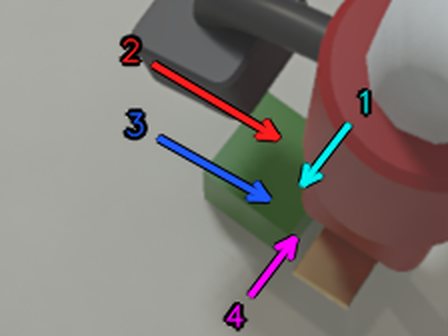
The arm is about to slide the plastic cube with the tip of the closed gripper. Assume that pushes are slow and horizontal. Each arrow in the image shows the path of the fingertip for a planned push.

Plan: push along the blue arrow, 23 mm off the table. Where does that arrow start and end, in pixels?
From (160, 138) to (267, 198)

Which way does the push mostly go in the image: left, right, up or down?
right

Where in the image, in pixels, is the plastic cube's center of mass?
(275, 176)

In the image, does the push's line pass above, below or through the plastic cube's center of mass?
Below it

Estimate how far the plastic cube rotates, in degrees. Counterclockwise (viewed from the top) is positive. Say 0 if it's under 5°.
33
